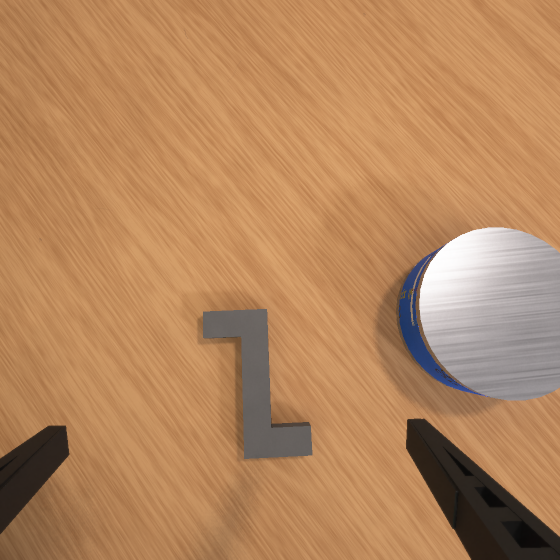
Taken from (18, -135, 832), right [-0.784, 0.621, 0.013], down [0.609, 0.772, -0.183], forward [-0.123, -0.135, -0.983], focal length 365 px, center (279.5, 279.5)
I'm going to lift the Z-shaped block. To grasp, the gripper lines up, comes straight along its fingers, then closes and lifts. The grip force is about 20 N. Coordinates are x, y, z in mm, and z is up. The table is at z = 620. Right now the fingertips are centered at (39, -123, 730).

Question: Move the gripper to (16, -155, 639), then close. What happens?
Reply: The fingers miss it, and close on air.

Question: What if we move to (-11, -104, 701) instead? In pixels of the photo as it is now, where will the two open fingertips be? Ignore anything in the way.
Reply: (266, 368) and (519, 364)

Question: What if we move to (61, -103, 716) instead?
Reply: (68, 534) and (379, 526)

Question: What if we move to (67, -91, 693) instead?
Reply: (108, 547) and (370, 540)

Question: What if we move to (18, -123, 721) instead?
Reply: (146, 384) and (448, 379)

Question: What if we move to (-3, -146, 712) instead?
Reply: (168, 282) and (434, 279)

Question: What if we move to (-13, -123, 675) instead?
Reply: (244, 326) and (452, 323)
